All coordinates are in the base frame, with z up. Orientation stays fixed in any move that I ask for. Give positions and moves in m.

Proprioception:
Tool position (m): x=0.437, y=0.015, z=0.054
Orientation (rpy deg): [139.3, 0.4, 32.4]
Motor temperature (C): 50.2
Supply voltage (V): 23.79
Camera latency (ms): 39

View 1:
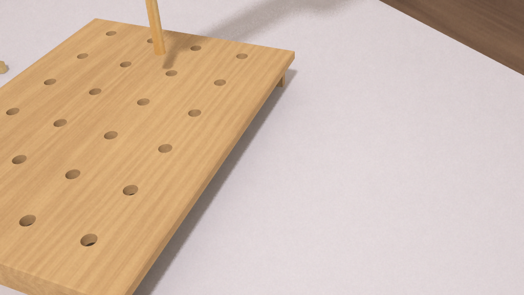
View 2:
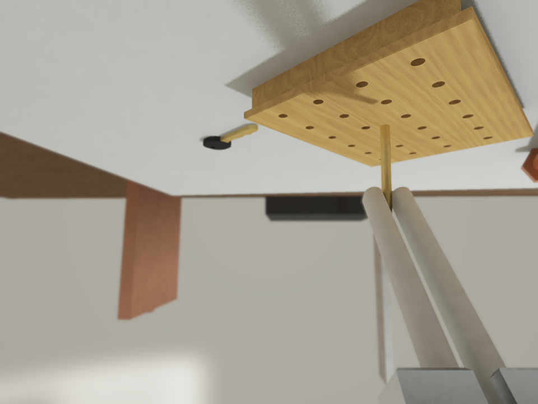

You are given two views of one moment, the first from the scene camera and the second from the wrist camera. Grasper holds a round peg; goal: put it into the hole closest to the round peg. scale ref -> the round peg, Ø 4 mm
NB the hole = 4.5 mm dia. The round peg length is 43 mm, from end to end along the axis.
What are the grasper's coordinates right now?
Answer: x=0.437, y=0.015, z=0.054
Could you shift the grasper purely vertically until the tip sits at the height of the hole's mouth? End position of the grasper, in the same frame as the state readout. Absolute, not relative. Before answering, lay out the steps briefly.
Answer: Now at x=0.437, y=0.015, z=0.054
Move by x=0.000, y=0.000, z=-0.009
x: 0.437 + 0.000 = 0.437
y: 0.015 + 0.000 = 0.015
z: 0.054 - 0.009 = 0.045
So: x=0.437, y=0.015, z=0.045
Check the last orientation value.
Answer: [139.3, 0.4, 32.4]
